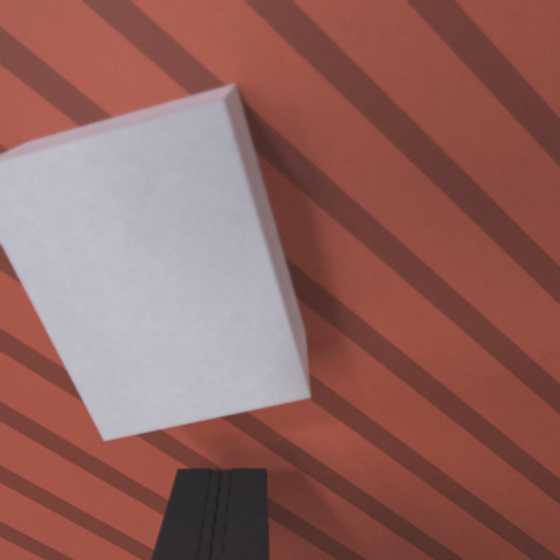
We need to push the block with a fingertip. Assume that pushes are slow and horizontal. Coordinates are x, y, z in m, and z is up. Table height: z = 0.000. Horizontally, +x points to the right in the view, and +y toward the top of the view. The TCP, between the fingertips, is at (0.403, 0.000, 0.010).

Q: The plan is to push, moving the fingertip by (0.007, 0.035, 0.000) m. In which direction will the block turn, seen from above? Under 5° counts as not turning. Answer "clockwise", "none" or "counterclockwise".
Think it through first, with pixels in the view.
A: The push goes from (225, 510) to (266, 332).
In the view, it goes mostly up.
The center of mass is at (167, 267). Projected to the push's height, it's at (165, 271).
The push's line passes right of the center of mass.
Pushing up, right of the center of mass, turns it counterclockwise.
Answer: counterclockwise
